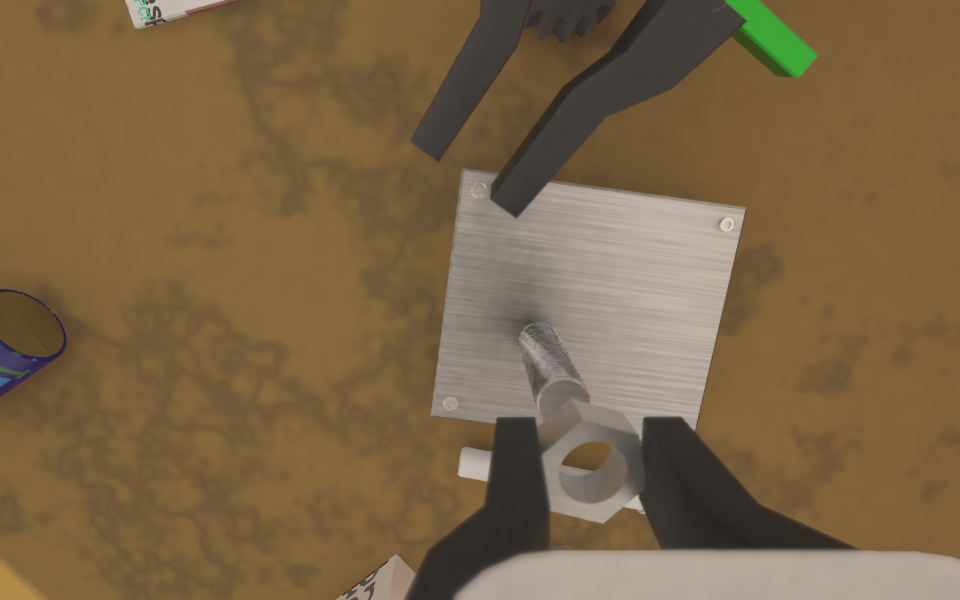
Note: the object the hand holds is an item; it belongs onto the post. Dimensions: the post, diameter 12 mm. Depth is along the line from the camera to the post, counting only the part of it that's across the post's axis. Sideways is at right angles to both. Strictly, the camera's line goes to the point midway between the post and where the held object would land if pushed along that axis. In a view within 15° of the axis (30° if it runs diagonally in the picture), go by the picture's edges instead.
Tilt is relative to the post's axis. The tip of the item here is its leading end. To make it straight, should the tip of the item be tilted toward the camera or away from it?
The tip should be tilted 3° away from the camera.
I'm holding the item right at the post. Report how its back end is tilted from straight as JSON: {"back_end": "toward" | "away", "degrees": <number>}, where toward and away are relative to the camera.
{"back_end": "away", "degrees": 3}
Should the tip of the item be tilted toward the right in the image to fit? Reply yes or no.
yes
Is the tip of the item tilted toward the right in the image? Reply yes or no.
no
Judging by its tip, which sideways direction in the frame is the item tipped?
Left
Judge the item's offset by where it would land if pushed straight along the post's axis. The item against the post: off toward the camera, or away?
away
